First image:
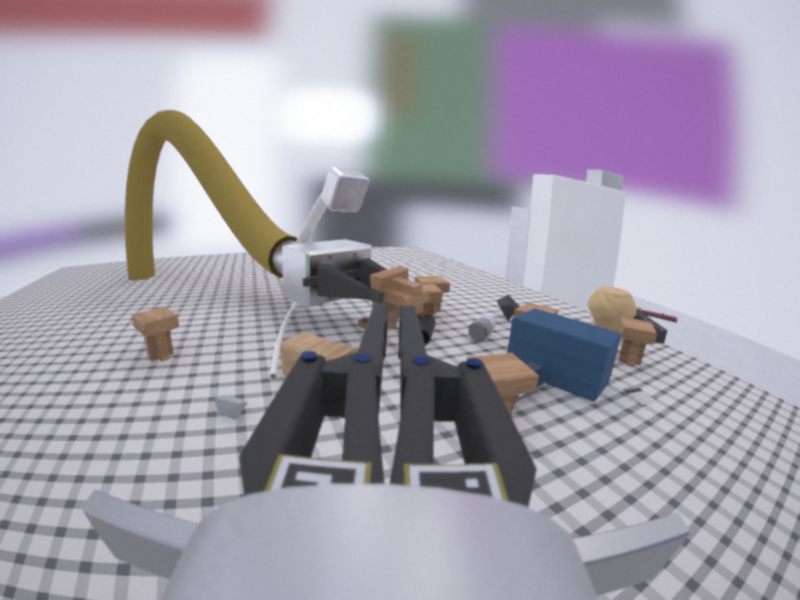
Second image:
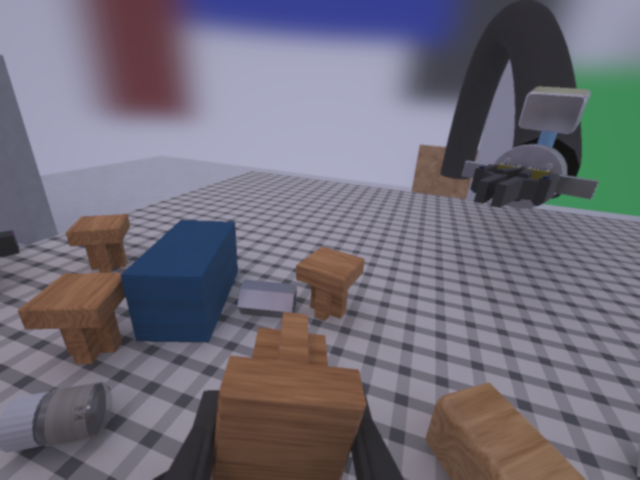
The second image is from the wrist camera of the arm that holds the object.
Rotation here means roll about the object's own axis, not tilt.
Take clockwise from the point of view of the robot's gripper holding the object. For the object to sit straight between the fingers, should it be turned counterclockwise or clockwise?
counterclockwise
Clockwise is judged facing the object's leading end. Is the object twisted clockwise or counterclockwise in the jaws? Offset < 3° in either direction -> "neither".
counterclockwise
